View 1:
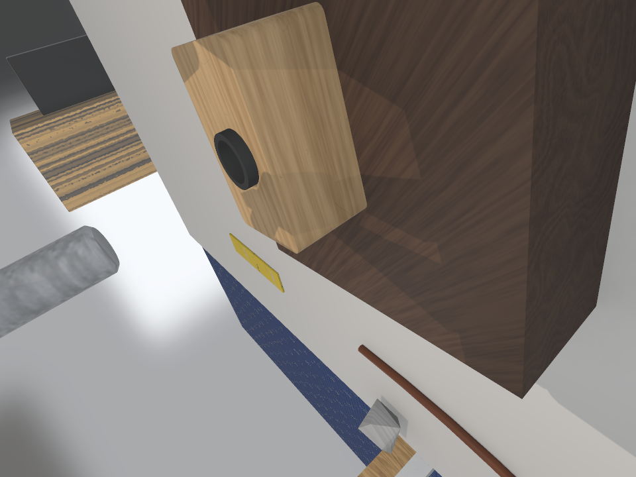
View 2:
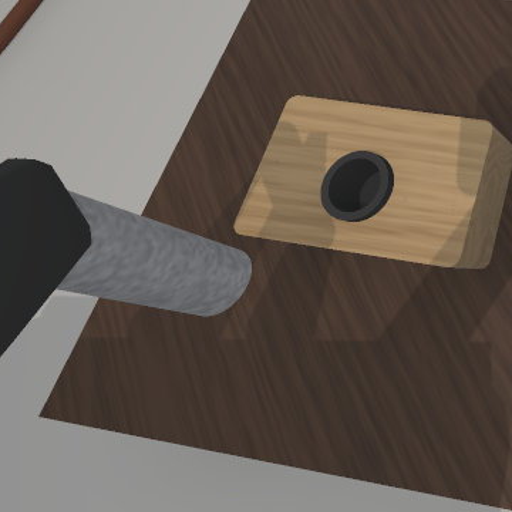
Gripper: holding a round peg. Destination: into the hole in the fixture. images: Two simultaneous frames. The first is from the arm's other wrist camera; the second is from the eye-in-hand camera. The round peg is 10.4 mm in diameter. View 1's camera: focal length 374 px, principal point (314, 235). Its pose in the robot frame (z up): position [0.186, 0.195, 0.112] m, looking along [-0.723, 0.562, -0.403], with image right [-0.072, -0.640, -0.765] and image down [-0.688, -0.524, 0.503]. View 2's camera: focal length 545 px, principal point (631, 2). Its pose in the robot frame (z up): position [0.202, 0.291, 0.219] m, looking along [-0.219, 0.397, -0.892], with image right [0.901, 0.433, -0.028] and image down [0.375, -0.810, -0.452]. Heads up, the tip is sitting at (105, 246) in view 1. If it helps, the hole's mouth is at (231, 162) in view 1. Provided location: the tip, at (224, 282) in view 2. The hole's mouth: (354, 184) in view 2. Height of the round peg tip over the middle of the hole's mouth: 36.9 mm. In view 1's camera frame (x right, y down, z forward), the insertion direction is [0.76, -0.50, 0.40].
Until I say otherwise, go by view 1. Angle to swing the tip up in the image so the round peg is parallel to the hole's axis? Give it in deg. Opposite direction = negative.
-1

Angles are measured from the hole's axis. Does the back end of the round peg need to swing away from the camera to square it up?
No

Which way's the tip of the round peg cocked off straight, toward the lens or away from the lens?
Toward

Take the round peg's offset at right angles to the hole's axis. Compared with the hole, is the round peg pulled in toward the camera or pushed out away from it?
Pulled in

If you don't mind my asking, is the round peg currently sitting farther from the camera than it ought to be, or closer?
closer
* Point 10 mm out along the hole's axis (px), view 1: (198, 178)
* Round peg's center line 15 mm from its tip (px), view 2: (156, 264)
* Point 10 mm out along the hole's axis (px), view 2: (334, 178)
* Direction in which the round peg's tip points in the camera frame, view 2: [0.08, 0.59, 0.80]
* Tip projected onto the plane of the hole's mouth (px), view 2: (333, 281)
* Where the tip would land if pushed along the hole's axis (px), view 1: (265, 163)
